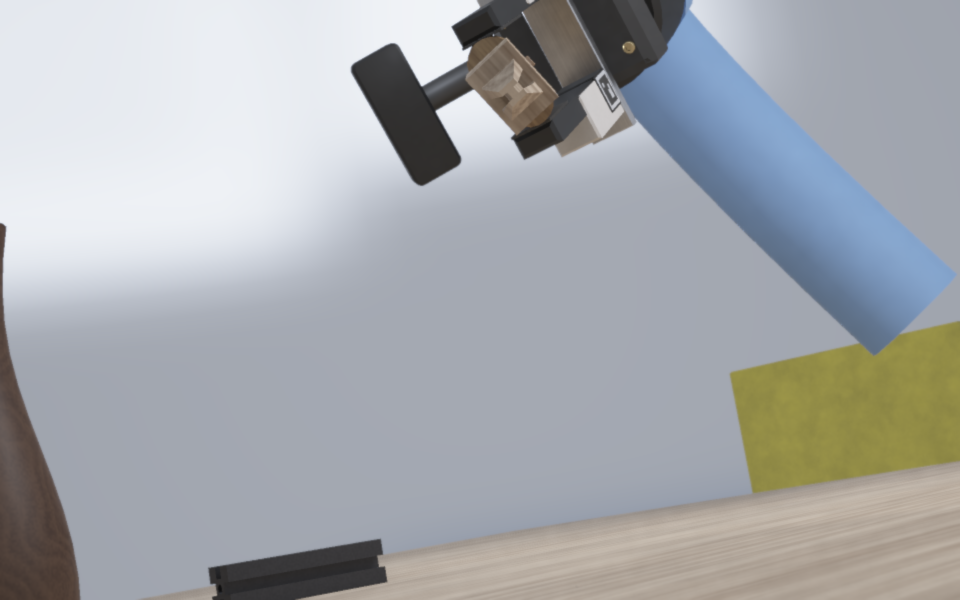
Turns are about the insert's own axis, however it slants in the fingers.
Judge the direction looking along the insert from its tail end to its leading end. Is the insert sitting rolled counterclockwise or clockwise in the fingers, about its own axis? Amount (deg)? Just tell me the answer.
14.0° clockwise
